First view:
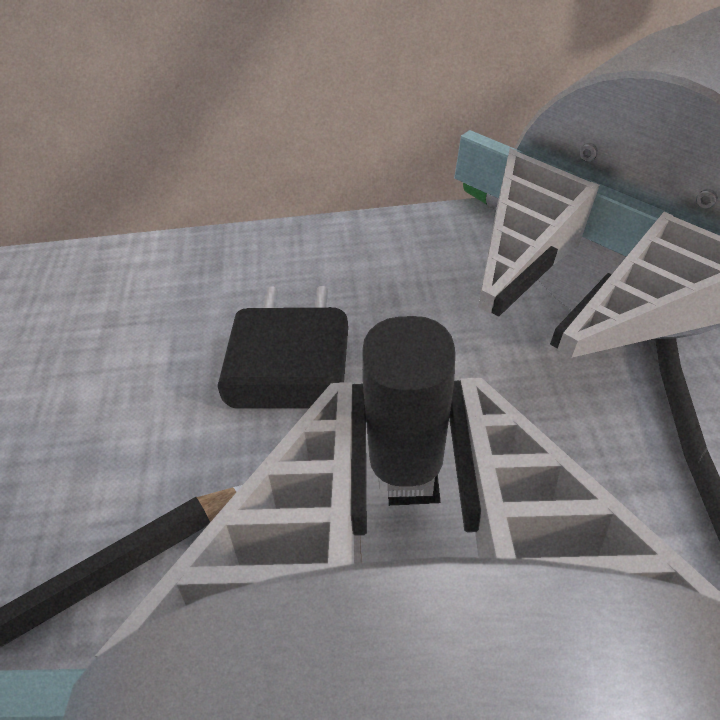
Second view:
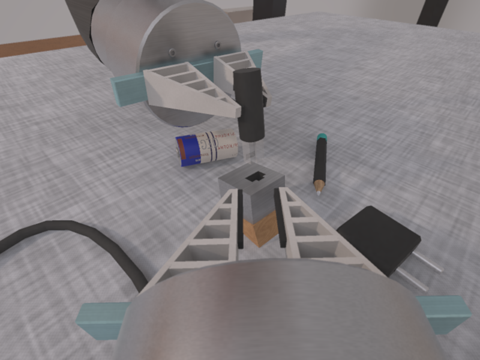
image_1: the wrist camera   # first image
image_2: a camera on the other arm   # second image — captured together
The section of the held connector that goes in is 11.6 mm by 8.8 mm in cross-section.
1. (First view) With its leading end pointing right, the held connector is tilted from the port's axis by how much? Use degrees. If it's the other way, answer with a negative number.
0.0
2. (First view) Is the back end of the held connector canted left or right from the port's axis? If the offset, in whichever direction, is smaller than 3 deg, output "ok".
ok
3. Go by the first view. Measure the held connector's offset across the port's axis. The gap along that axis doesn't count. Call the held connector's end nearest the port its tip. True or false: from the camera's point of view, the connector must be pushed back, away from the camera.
True
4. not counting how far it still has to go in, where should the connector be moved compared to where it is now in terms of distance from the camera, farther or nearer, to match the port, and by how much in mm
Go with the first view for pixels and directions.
farther, 2.5 mm
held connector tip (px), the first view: (405, 482)
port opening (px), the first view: (413, 489)
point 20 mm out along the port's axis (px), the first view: (415, 454)
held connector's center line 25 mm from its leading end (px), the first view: (406, 432)
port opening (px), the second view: (255, 176)
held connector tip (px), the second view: (254, 159)
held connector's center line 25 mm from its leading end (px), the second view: (251, 121)
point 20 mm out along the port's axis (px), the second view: (253, 147)
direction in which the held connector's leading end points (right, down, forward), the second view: [0.10, 0.85, 0.51]
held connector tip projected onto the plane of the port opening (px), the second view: (255, 173)
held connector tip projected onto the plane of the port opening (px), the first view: (404, 499)
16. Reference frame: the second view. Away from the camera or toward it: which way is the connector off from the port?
away
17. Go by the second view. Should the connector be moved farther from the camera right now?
No
